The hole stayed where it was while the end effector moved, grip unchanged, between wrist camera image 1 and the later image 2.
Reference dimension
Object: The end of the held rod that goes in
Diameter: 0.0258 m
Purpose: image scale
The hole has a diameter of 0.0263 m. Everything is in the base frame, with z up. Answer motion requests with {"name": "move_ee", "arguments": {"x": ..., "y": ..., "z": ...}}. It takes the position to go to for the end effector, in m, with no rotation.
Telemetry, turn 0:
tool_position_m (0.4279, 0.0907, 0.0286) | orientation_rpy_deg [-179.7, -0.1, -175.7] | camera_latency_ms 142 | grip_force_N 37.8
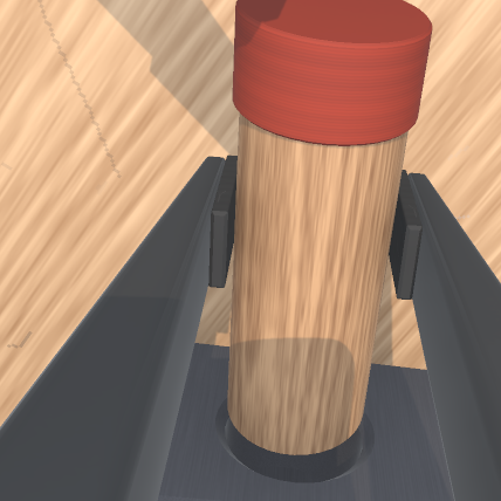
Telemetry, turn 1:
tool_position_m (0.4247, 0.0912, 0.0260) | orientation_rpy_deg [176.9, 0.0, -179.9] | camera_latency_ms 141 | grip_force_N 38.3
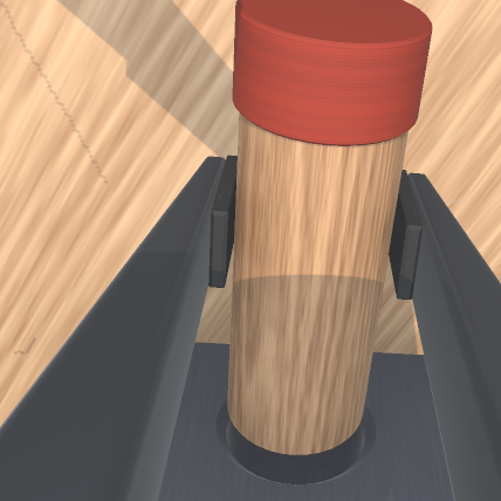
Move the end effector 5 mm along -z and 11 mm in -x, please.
{"name": "move_ee", "arguments": {"x": 0.4137, "y": 0.0912, "z": 0.0210}}
